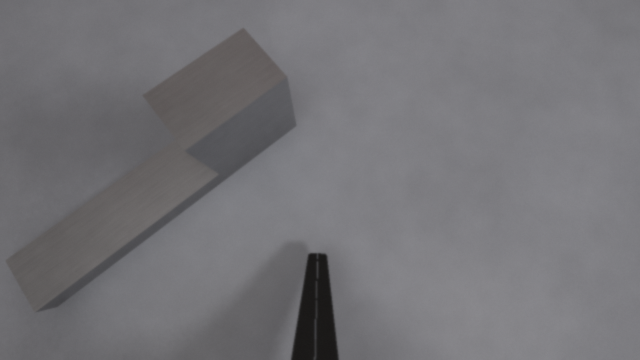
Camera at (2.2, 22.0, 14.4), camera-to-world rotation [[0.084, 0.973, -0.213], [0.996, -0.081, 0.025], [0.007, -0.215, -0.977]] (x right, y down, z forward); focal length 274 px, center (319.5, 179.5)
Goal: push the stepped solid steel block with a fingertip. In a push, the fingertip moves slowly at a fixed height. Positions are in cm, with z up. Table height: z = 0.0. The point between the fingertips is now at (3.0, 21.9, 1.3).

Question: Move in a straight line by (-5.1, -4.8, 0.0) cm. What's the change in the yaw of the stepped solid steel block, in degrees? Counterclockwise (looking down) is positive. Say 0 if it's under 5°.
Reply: 0
